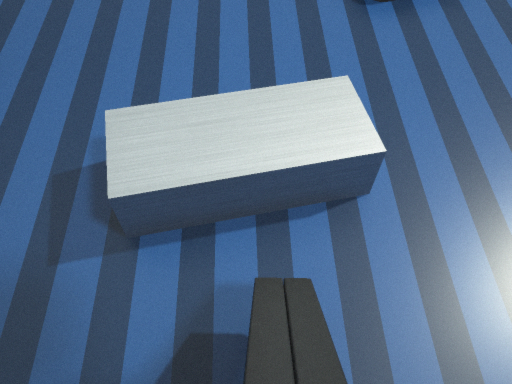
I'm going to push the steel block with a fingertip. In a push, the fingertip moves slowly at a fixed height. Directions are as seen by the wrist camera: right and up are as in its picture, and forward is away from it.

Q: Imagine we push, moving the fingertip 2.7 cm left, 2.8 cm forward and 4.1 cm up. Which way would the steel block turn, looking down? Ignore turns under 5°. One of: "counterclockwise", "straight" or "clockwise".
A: clockwise

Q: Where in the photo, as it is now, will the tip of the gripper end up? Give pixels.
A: [187, 141]

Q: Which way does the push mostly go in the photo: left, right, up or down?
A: up

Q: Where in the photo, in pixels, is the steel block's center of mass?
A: [241, 153]
